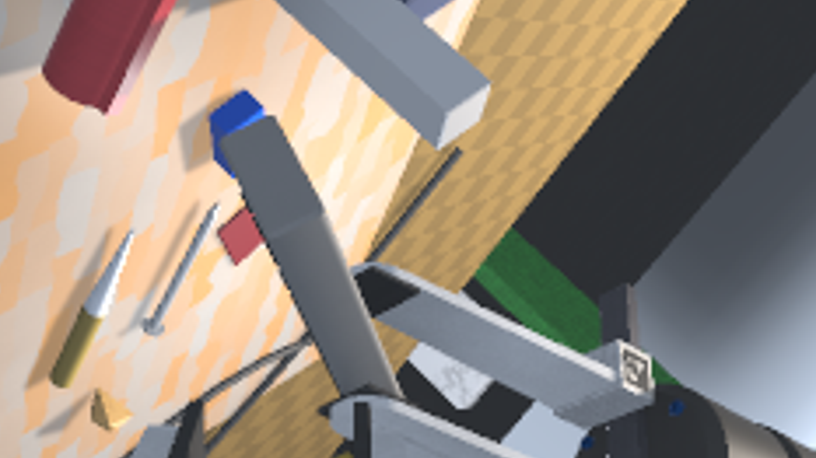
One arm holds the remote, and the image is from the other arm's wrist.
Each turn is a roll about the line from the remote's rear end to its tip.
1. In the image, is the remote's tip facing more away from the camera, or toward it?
Toward

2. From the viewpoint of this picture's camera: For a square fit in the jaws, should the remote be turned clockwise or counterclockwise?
Clockwise

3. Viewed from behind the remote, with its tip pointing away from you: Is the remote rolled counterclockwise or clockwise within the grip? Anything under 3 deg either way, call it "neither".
Clockwise

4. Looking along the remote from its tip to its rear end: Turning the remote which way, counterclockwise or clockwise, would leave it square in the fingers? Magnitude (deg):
26 deg clockwise

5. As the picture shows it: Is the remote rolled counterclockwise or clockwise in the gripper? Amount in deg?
26 deg counterclockwise
